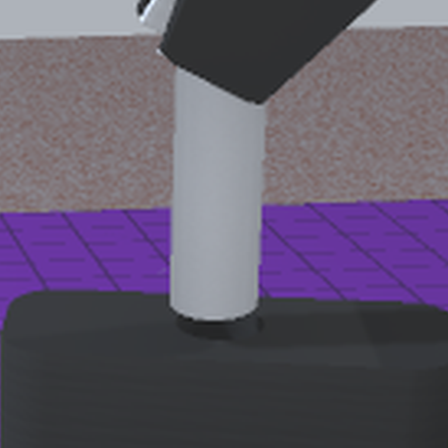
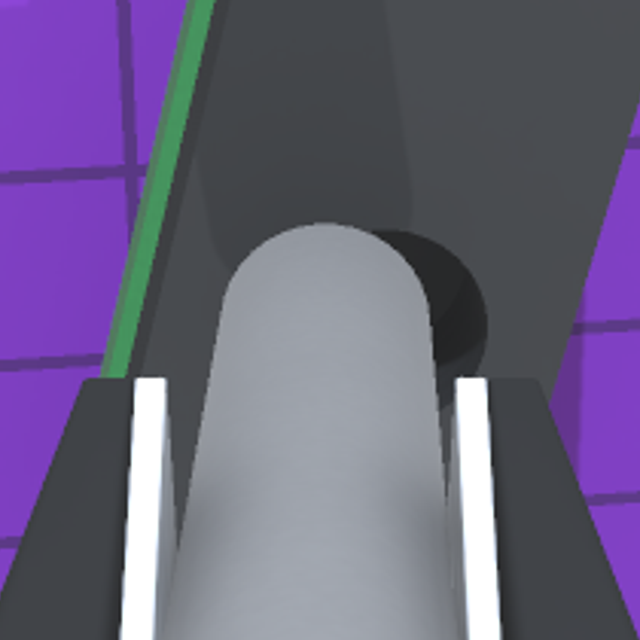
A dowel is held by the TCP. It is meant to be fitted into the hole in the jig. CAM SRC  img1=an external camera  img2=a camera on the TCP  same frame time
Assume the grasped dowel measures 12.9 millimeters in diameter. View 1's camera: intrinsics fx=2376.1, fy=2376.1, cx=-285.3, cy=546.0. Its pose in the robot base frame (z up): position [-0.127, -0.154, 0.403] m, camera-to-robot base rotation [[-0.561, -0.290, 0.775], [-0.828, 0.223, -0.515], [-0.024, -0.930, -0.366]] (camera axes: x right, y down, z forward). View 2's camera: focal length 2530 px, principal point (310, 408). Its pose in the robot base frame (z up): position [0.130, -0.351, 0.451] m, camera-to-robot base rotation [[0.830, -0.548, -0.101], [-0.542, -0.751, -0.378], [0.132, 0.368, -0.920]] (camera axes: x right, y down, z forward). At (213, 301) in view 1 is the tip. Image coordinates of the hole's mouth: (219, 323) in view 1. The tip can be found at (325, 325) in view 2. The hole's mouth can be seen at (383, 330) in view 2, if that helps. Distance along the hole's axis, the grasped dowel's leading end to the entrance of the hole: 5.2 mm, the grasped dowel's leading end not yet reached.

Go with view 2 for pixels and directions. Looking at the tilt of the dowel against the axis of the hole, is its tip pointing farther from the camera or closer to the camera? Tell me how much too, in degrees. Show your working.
If it were straight, the dowel would be seen about 18° from end-on
It's seen about 17° from end-on
Its back end leans 18 - 17 = 1° closer to the camera, so its tip points farther from the camera
Answer: 1° farther

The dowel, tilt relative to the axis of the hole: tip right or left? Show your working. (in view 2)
Tip at (325, 325)
30 mm back along its center line: (317, 500)
If it were straight, that would be at (343, 513)
The difference has a component of 24.1 px left
At about 19.91 px/mm, that's 24.1 / 19.91 = 1.2 mm
Its back end leans asin(1.2 / 30) = 2° that way, so its tip points right
Answer: Right

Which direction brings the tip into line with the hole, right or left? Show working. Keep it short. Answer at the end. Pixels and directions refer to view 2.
Tip at (325, 325), hole at (383, 330)
Gap along the axis ≈ 5.2 mm
Pushed straight in, it lands at (322, 299)
Its miss has a component of 56.7 px left
Scale that way ≈ 15.76 px/mm
Offset = 56.7 / 15.76 = 3.6 mm
Answer: Right

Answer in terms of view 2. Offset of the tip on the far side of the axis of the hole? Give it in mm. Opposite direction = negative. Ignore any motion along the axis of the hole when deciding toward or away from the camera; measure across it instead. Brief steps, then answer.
View 2: tip at (325, 325), hole at (383, 330)
View 1: tip at (213, 301), hole at (219, 323)
Let g be the gap along the axis, d the offset away from view 2's camera, and s the offset to the right in view 2
s ≈ -3.6 mm
In view 2 it looks -0.9 mm out along the axis: 0.32 g + 0.95 d + 0.03 s = -0.9
In view 1 it looks 3.2 mm out along the axis: 0.93 g + 0.13 d + 0.36 s = 3.2
Solving: g = 5.2 mm, d = -2.6 mm
Answer: -2.6

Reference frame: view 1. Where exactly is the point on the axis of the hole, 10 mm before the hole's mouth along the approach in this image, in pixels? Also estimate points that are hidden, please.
(223, 261)

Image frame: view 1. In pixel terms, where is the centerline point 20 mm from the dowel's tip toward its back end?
(217, 175)

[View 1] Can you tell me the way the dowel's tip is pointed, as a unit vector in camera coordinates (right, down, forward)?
[0.07, 0.86, 0.50]

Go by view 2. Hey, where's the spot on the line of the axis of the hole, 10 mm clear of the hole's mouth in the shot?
(392, 383)

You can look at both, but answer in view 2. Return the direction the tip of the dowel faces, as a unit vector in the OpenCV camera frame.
[0.02, -0.32, 0.95]

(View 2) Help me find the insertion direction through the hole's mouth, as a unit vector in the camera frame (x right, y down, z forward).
[-0.03, -0.35, 0.94]

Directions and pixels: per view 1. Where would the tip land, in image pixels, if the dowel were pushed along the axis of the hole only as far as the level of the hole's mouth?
(211, 333)
